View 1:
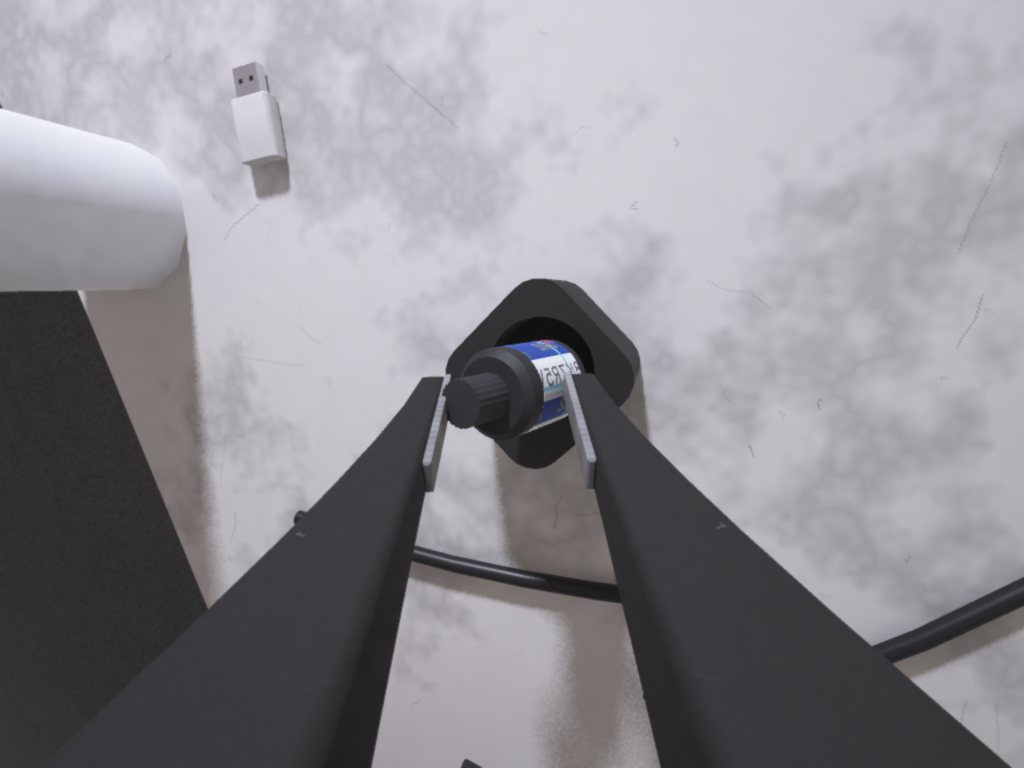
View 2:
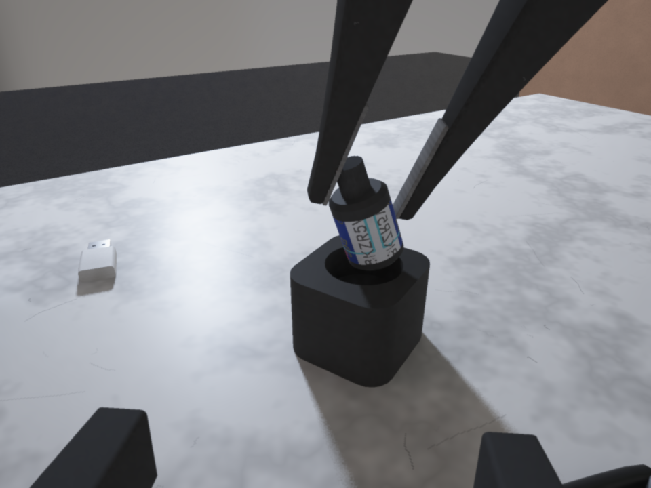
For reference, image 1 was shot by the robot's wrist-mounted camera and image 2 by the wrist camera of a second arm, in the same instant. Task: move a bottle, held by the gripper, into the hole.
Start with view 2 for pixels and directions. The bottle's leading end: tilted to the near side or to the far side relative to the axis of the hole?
Far side
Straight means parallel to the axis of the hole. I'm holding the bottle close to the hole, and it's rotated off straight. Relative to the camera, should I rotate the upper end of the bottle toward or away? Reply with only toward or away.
away
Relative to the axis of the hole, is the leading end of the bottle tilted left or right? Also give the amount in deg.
17° right
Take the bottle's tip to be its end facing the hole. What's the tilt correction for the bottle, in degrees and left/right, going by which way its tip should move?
17° left
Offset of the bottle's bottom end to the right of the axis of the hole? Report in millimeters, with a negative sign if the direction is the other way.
+5
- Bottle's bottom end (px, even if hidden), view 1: (553, 378)
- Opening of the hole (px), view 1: (540, 370)
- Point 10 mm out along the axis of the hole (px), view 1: (532, 375)
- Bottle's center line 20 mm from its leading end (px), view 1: (516, 389)
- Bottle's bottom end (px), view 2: (377, 255)
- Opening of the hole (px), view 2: (363, 263)
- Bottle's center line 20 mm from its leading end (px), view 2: (364, 215)
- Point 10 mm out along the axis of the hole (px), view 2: (364, 242)
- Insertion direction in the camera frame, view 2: [0.00, 0.88, 0.48]
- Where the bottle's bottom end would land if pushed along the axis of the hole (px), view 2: (376, 264)
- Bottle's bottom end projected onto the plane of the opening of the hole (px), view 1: (556, 376)
